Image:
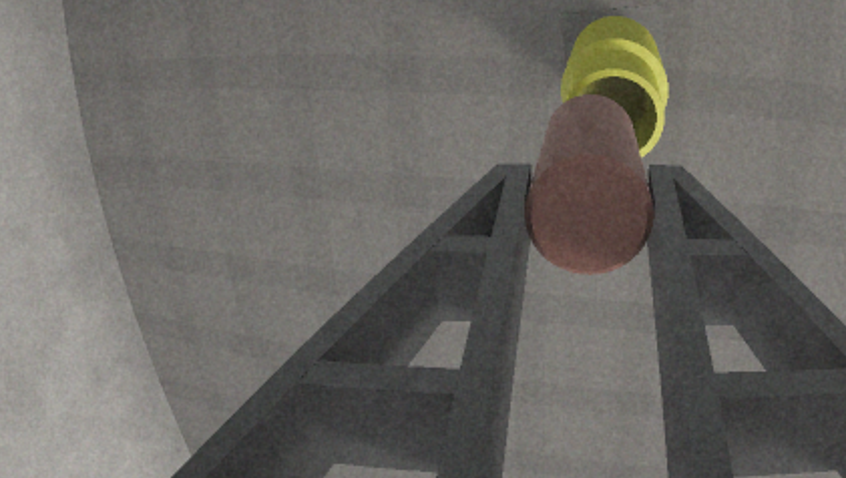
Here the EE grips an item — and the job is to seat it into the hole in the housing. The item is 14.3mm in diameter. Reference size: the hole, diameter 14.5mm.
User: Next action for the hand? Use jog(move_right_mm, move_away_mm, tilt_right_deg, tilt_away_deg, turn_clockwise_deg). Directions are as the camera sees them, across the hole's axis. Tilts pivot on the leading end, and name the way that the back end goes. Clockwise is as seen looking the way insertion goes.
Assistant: jog(3.7, -2.0, -2, 4, 0)
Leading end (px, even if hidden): (590, 136)
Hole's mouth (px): (613, 118)
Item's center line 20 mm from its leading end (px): (589, 172)
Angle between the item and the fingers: 12°
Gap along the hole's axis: 0.005 m
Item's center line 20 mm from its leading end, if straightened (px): (584, 182)
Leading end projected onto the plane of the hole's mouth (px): (591, 127)
